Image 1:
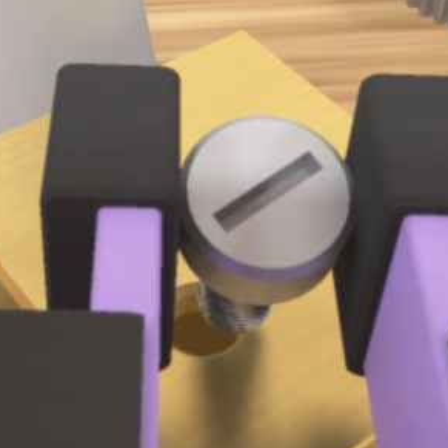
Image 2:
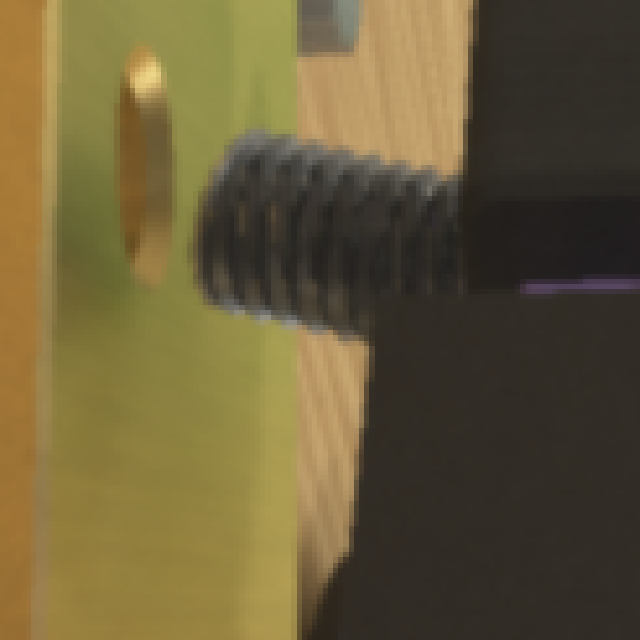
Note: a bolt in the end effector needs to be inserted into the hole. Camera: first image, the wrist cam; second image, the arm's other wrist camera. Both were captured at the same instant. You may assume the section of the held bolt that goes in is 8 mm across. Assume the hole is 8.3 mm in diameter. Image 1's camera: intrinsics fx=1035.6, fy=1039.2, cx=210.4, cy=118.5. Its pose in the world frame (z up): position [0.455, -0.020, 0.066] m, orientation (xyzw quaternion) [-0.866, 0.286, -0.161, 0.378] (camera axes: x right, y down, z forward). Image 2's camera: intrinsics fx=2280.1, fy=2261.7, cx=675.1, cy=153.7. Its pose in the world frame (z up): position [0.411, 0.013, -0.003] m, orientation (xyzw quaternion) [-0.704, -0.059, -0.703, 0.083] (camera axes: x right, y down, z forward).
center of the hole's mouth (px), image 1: (203, 318)
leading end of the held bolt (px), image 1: (234, 299)
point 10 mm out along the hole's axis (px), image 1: (208, 257)
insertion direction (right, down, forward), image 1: [-0.06, 0.75, 0.66]
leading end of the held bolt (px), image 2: (232, 217)
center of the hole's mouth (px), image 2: (146, 168)
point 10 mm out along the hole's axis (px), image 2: (392, 160)
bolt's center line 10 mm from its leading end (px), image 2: (455, 269)
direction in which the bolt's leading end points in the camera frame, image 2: [-0.95, -0.21, 0.24]
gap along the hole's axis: 3 mm
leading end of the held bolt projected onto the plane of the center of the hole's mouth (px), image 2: (160, 220)
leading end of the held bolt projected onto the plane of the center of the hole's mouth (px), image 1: (231, 317)

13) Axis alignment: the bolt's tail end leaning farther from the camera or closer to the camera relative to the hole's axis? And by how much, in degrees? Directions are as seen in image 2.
14.2° closer

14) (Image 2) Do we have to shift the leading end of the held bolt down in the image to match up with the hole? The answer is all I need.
no

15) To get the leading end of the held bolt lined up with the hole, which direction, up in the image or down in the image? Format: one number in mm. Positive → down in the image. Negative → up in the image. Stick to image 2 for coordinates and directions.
-2

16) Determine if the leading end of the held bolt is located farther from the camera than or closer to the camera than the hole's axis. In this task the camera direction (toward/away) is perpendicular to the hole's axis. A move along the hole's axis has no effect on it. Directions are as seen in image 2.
farther

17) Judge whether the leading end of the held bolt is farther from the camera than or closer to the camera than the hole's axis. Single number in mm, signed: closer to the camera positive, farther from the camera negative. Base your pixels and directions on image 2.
-2

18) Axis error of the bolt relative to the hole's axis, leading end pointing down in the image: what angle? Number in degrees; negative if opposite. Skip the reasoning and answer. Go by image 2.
-13.9

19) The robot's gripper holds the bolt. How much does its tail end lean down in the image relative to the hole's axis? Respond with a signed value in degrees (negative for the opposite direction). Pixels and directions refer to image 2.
+13.9
